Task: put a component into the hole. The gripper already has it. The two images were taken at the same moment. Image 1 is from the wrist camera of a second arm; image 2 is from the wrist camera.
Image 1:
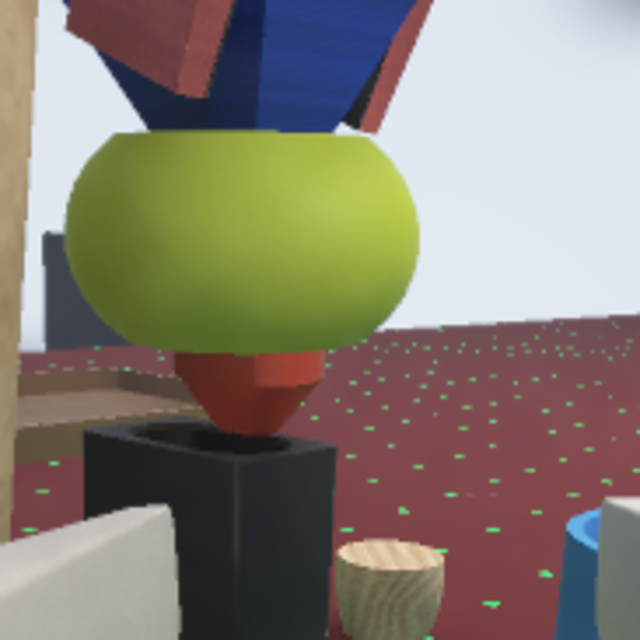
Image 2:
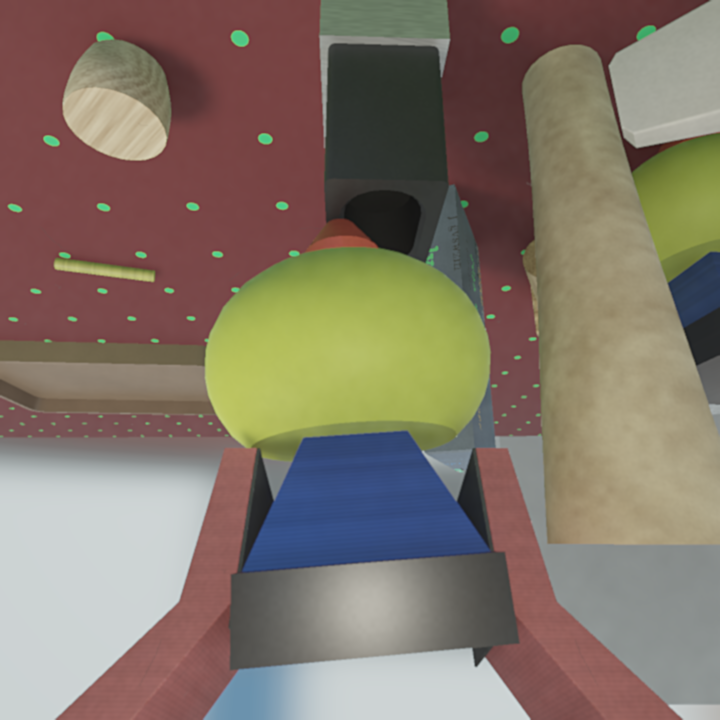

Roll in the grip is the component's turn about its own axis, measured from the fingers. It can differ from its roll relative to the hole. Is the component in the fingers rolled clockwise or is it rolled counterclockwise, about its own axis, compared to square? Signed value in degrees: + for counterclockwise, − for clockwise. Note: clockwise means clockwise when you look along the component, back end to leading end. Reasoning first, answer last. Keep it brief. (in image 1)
Across its leading end, its midline runs from (223, 424) to (273, 434)
Square in the fingers, that would run from (222, 424) to (274, 434)
So it's rolled about 2° clockwise
Final answer: -2

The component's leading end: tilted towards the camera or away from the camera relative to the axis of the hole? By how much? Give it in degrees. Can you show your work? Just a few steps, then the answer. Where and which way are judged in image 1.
If it were straight, the component would be seen about 80° from end-on
It's seen about 77° from end-on
Its back end leans 80 - 77 = 3° towards the camera, so its leading end points away from the camera
Final answer: away, 3°

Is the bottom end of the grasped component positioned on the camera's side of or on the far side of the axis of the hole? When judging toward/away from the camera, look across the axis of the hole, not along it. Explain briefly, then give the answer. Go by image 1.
Image 1: leading end at (248, 429), hole at (209, 437)
Image 2: leading end at (339, 234), hole at (380, 234)
Let g be the gap along the axis, d the offset away from image 1's camera, and s the offset to the right in image 1
s ≈ 6.5 mm
In image 1 it looks 1.6 mm out along the axis: 0.98 g + 0.18 d = 1.6
In image 2 it looks -9.2 mm across the axis (right is positive): -0.79 d - 0.62 s = -9.2
Solving: g = 0.4 mm, d = 6.5 mm
Final answer: far side

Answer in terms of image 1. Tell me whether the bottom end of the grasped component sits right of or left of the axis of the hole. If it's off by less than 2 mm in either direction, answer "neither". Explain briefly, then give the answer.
Leading end at (248, 429), hole at (209, 437)
Gap along the axis ≈ 0.4 mm
Pushed straight in, it lands at (247, 431)
Its miss has a component of 38.6 px right
Scale that way ≈ 5.96 px/mm
Offset = 38.6 / 5.96 = 6.5 mm
Final answer: right

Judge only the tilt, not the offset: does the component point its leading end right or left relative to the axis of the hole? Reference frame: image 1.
right

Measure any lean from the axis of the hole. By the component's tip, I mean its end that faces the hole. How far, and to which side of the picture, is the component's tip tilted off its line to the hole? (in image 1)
3° to the right
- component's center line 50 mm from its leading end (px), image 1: (241, 118)
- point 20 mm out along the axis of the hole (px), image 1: (211, 314)
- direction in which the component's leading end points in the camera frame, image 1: [-0.01, 0.95, 0.32]
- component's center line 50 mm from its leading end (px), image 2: (355, 459)
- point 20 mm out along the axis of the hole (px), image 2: (381, 315)
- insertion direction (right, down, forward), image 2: [0.00, -0.94, 0.34]
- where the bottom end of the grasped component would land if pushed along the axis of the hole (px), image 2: (339, 233)
